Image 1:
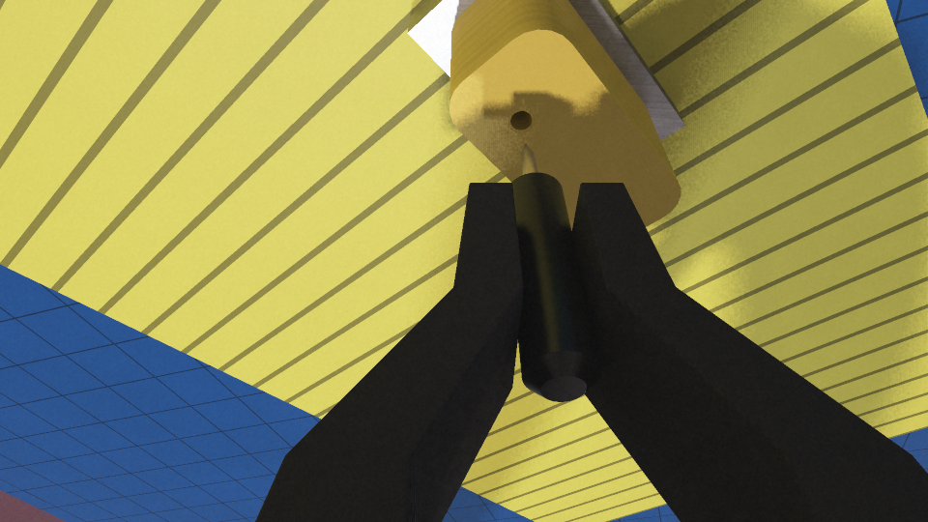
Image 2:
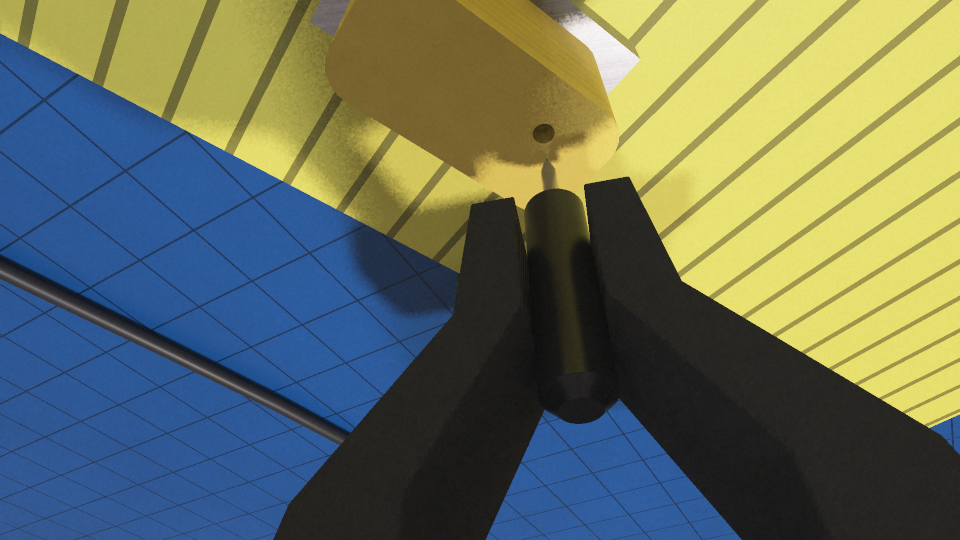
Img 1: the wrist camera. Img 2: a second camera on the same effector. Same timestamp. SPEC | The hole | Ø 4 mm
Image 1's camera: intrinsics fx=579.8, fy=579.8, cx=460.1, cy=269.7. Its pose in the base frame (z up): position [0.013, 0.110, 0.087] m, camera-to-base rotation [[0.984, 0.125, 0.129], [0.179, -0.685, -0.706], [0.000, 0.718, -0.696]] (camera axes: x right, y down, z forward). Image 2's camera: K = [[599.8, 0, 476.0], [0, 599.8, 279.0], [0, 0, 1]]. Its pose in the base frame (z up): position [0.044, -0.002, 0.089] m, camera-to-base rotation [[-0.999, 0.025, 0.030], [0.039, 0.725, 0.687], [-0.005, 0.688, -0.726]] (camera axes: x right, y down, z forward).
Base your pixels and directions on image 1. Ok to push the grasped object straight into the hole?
Yes. It's lined up and straight, so push it straight in.
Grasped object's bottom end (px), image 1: (525, 144)
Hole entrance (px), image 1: (521, 121)
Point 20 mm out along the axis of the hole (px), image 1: (530, 188)
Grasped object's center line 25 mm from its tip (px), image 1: (540, 238)
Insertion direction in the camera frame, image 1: [0.00, -0.72, 0.70]
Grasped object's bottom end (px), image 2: (546, 159)
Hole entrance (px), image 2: (543, 134)
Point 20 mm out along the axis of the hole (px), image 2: (553, 199)
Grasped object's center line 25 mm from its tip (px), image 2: (559, 256)
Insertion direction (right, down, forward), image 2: [0.00, -0.69, 0.73]
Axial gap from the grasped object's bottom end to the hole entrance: 0.0078 m
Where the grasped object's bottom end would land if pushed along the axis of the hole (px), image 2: (543, 136)
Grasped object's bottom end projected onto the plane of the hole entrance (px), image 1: (522, 120)

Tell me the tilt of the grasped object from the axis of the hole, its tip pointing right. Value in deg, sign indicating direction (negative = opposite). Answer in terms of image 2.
0
